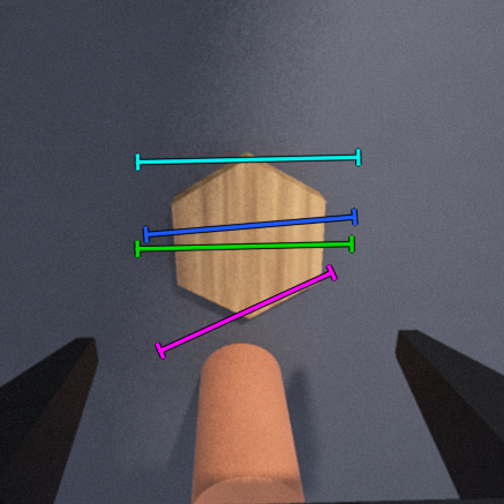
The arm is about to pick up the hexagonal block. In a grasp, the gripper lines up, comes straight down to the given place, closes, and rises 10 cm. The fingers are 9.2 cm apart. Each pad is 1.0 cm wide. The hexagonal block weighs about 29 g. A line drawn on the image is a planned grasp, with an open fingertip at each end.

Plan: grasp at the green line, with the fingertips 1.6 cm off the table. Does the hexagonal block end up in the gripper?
No.
